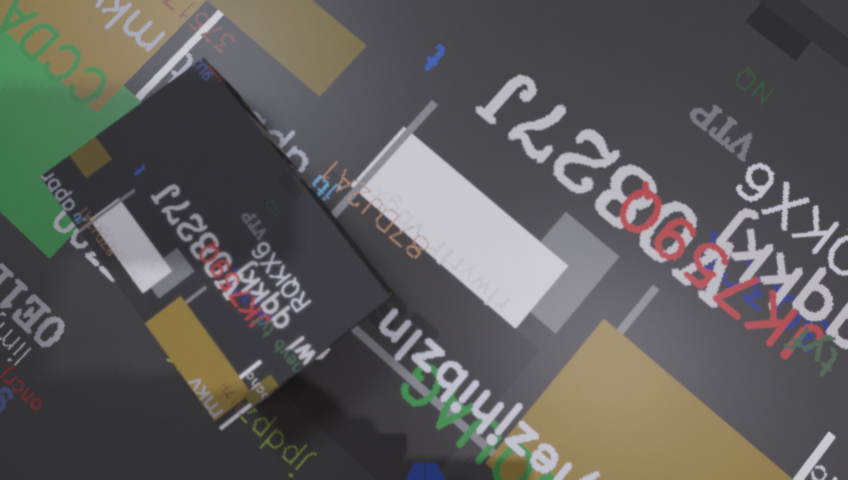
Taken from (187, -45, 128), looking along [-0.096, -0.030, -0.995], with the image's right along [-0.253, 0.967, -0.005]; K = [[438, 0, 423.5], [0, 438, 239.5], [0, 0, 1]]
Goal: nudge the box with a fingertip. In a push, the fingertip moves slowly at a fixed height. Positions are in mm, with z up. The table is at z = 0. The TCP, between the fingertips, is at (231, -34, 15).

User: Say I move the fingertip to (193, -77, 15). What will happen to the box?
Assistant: It slides, and turns counterclockwise by about 5° (seen from above).
